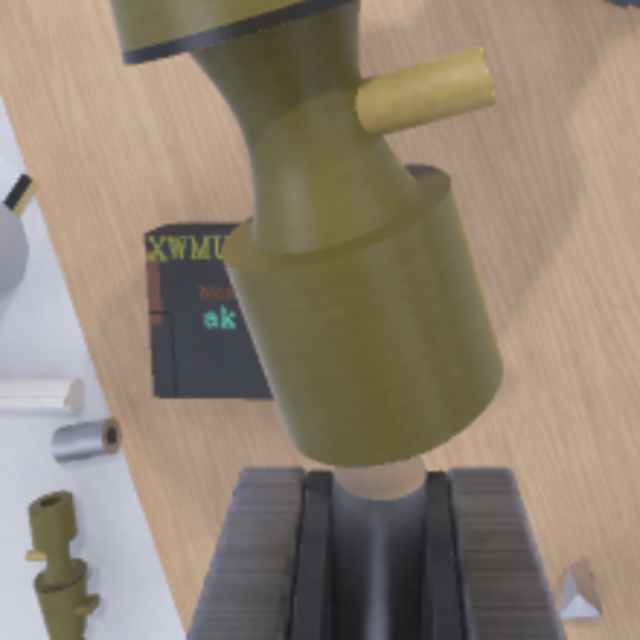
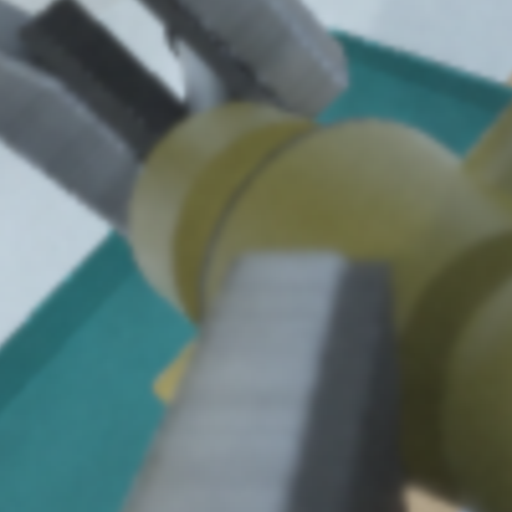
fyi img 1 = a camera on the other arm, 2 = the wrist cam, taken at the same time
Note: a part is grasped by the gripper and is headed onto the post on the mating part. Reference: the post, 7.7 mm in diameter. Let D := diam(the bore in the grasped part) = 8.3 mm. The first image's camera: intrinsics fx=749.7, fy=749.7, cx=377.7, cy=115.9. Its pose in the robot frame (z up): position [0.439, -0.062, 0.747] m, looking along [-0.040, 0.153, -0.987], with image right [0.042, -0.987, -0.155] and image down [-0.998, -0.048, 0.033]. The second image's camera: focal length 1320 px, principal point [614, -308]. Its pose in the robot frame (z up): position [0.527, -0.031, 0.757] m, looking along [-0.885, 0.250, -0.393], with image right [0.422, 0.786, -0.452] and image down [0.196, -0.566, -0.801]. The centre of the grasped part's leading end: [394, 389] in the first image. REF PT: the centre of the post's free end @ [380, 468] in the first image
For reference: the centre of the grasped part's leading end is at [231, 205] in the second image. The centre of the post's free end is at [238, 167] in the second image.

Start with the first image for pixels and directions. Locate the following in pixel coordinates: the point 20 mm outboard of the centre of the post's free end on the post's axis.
[385, 237]
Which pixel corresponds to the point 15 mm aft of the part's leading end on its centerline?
[338, 219]
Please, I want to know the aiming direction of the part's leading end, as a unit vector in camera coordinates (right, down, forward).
[0.28, 0.93, 0.22]
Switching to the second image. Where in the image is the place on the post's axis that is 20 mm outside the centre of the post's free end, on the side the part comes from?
[260, 269]
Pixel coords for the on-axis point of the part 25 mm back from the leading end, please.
[323, 258]
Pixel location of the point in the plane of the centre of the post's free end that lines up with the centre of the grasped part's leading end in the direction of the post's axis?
[224, 169]
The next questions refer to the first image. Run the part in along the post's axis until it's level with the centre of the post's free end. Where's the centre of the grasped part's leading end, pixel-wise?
[391, 475]
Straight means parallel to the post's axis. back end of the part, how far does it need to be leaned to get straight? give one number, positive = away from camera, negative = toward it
+4°
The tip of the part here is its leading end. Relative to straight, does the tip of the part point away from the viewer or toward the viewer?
away
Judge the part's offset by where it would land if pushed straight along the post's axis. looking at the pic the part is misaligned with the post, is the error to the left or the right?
to the right
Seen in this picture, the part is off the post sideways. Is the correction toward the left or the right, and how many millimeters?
Toward the left, 1.0 mm
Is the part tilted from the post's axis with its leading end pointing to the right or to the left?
Right
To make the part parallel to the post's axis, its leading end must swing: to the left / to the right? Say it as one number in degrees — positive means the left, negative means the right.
18
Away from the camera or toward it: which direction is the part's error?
Toward the camera.
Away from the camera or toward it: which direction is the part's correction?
Away from the camera.
